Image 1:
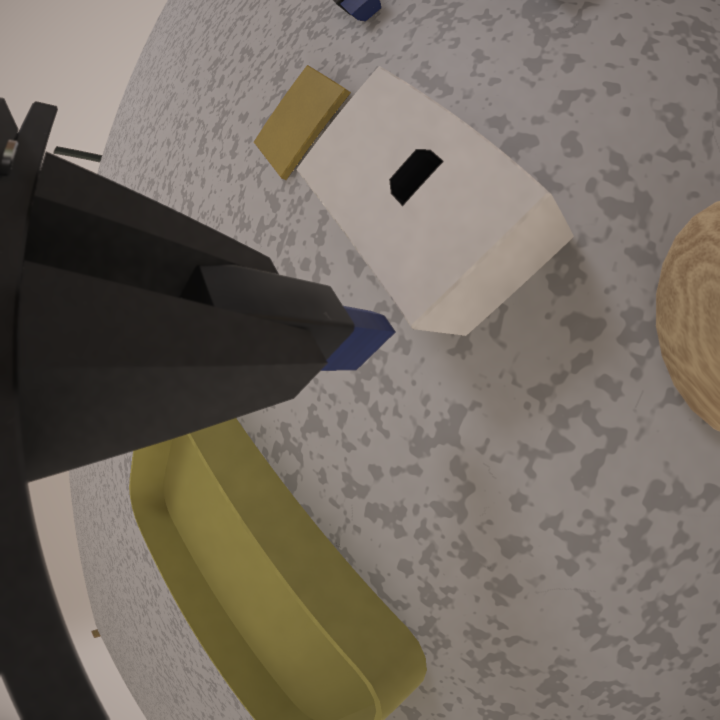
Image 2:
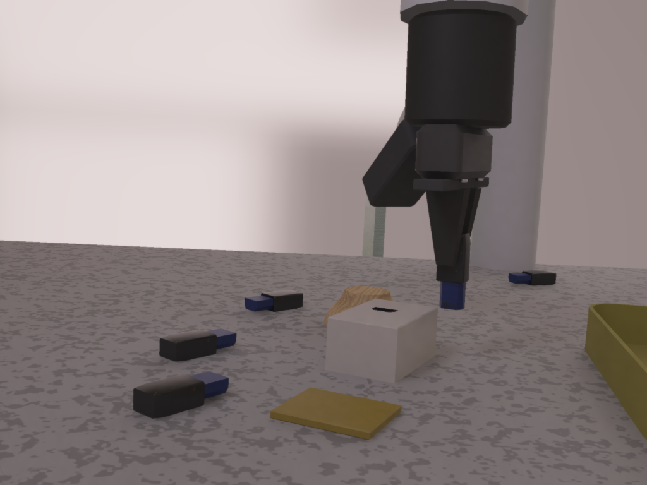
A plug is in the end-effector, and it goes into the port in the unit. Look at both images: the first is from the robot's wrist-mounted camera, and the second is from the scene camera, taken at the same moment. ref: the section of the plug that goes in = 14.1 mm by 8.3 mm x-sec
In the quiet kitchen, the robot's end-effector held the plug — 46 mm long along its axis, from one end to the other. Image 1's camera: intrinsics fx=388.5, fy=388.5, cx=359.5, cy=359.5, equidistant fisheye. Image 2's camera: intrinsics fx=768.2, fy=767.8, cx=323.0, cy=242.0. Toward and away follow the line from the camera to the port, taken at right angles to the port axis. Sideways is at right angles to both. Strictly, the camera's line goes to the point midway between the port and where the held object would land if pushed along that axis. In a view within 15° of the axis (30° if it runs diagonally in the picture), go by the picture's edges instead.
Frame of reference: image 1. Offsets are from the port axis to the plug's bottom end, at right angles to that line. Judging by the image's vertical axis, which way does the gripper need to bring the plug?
Up

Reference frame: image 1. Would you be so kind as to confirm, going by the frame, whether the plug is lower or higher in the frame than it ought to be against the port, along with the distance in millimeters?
Lower, 40 mm

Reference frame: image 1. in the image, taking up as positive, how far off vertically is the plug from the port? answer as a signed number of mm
-40 mm
